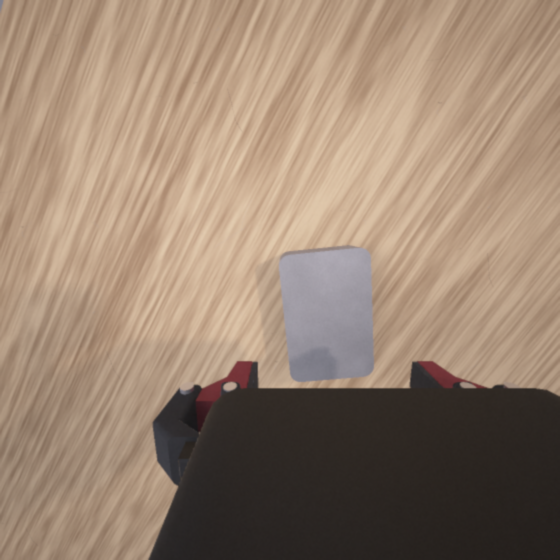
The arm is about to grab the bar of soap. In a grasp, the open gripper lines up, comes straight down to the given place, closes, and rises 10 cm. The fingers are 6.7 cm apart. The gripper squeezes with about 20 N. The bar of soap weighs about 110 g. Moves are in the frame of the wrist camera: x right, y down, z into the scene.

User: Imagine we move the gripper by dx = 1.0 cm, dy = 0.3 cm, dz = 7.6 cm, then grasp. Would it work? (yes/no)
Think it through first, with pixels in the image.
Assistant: Open fingertips: (280, 339) and (369, 338)
Their height above the table: 0.7 cm
Way in: clear.
The fingers overlap it by 1.9 cm from their tips.
Width at the pads: 5.8 cm
Once gripped, the pads press on it about 5° from head-on.
Weight: about 110 g
Center of mass: (325, 312), 2.3 cm horizontally from the middle of where it's gripped
The pads can hold that.
Answer: yes

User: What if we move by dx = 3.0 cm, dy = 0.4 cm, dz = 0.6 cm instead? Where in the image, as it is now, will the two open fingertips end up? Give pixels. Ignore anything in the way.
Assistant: (322, 377) and (466, 377)

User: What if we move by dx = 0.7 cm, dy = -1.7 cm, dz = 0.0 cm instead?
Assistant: (273, 334) and (425, 334)

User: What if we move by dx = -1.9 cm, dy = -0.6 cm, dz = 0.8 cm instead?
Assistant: (219, 354) and (360, 354)

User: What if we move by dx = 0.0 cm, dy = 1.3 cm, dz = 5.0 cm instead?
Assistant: (265, 363) and (368, 362)

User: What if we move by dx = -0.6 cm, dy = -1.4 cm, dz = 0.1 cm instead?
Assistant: (246, 340) and (396, 340)

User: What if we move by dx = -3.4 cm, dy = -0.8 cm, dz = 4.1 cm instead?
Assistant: (209, 334) and (318, 334)

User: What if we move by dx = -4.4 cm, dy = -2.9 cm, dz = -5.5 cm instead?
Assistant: (35, 336) and (344, 335)

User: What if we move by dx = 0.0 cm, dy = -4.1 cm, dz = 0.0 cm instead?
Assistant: (258, 280) and (410, 279)
